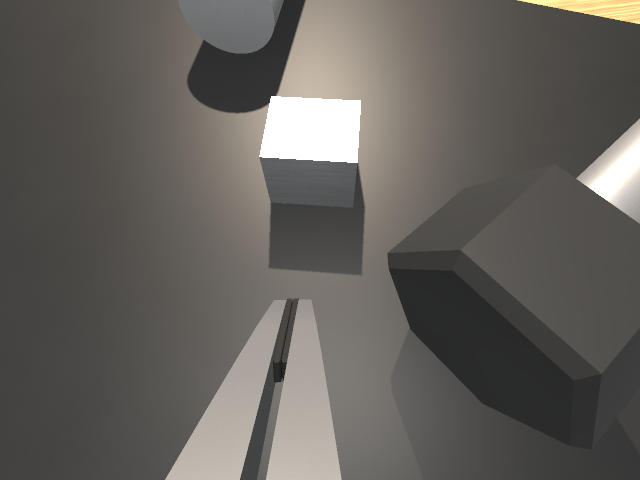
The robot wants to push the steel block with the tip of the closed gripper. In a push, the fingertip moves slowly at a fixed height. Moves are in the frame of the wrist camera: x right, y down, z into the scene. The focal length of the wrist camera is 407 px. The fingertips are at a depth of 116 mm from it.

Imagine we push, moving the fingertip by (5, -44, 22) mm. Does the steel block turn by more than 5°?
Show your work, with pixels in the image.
The push goes from (293, 306) to (310, 167).
In the image, it goes mostly up.
The center of mass is at (313, 154). Projected to the push's height, it's at (313, 146).
The push's line passes through the center of mass.
Pushing up, through the center of mass, slides it with almost no turn.
Answer: No.
